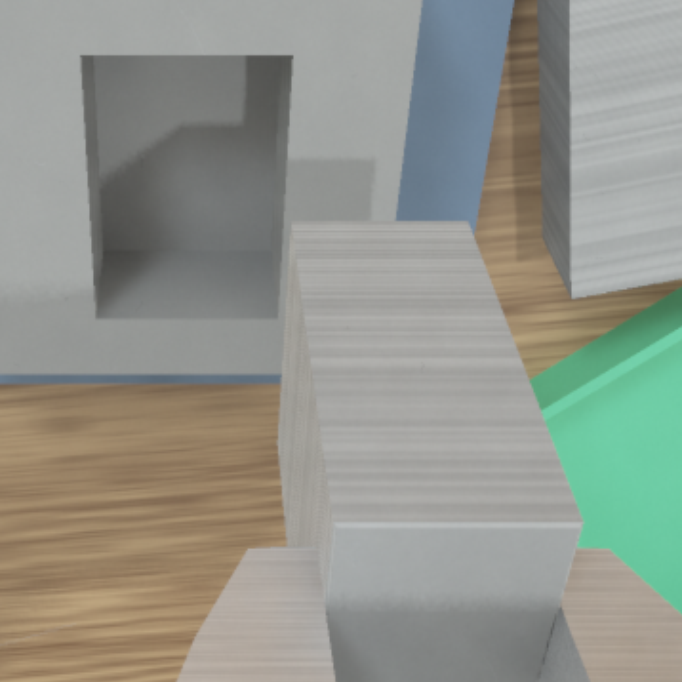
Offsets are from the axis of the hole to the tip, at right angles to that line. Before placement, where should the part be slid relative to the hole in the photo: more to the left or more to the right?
It should be slid more to the left.
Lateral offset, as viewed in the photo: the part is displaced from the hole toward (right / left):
Right
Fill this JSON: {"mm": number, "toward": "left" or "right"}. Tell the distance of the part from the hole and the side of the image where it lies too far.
{"mm": 23, "toward": "right"}
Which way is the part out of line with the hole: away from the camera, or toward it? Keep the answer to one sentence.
It is out of line away from the camera.
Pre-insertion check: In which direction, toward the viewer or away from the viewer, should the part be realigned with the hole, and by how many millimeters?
Toward the viewer, 9 mm
